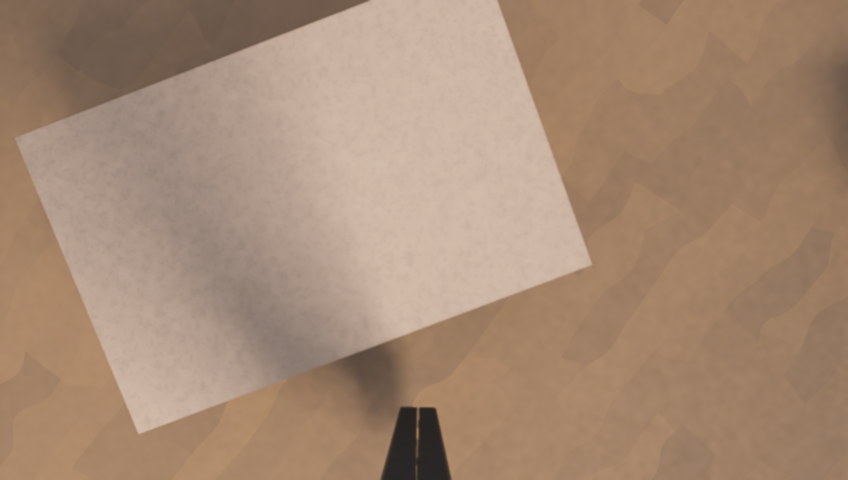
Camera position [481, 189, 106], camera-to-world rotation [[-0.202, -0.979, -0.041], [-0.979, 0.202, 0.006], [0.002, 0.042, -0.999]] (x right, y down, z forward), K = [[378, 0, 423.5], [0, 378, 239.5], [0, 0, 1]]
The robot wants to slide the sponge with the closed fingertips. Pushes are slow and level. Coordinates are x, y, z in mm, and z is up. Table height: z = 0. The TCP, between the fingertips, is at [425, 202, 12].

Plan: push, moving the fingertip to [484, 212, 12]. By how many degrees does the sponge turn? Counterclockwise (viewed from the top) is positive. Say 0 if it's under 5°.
0
